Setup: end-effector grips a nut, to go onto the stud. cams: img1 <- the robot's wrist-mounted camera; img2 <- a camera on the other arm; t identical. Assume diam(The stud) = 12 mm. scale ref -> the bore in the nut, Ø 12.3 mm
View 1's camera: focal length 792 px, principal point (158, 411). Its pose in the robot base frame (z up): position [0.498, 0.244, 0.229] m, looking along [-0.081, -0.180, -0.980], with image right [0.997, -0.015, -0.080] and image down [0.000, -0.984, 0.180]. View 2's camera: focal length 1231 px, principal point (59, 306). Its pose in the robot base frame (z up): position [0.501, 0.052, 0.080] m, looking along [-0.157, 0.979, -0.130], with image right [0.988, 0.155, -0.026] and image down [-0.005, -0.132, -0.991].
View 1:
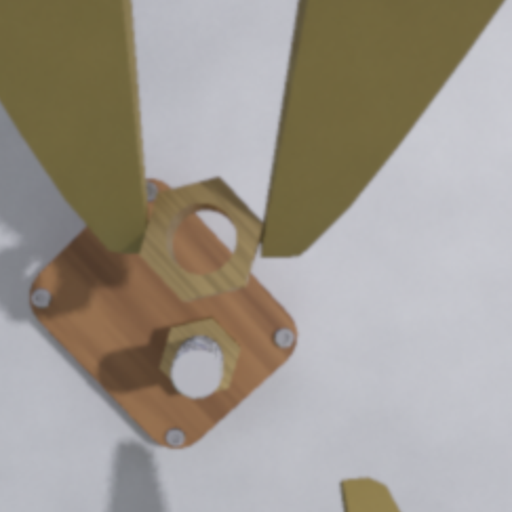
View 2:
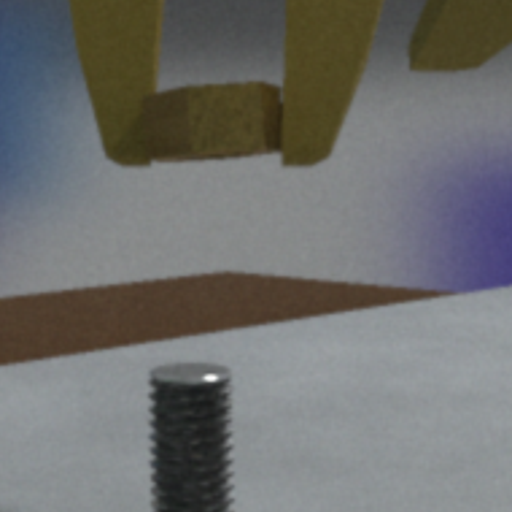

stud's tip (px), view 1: (196, 373)
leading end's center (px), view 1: (205, 244)
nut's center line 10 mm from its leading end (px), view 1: (200, 239)
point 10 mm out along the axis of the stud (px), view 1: (194, 379)
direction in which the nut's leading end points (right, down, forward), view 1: [0.13, -0.12, 0.98]
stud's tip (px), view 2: (190, 370)
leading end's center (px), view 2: (215, 156)
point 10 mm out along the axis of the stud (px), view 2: (189, 297)
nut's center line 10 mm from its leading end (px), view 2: (211, 92)
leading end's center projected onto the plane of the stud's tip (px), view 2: (217, 337)
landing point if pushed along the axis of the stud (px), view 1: (208, 247)
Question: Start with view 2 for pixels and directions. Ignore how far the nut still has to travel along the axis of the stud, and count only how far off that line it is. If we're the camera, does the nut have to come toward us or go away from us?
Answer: toward us
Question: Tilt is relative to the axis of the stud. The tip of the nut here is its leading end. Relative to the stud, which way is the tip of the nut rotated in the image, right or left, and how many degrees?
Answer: Right, 3 degrees
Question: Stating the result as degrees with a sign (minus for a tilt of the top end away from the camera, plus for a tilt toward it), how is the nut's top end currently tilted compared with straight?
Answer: -4°
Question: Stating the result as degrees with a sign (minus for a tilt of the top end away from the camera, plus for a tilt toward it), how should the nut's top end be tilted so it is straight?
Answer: +4°
